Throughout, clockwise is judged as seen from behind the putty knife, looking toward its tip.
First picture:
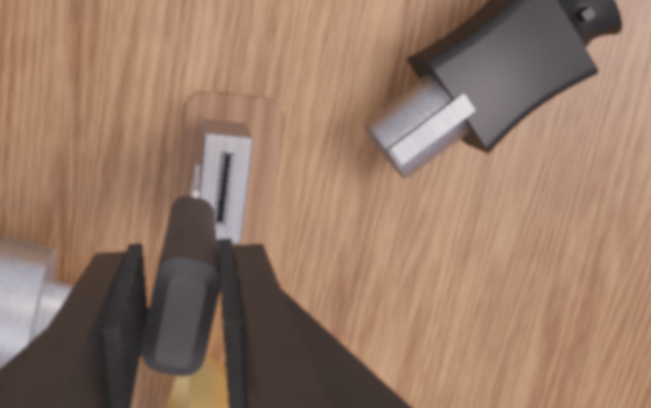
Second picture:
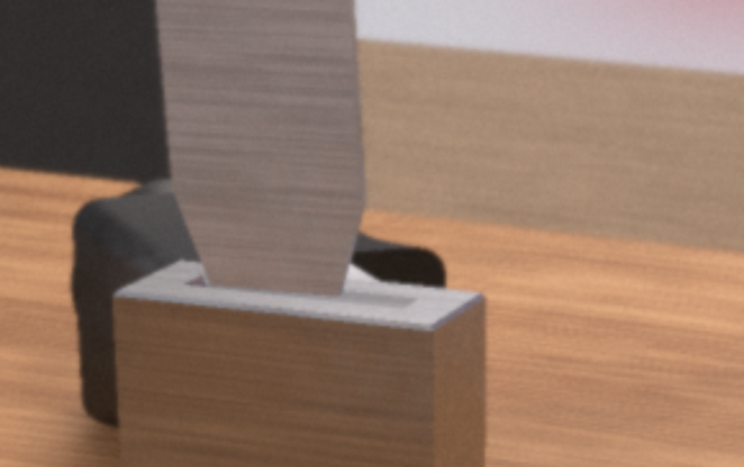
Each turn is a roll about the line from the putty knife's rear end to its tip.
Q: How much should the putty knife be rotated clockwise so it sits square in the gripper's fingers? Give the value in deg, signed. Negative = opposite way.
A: -15
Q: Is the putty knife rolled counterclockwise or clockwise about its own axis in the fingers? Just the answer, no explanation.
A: clockwise
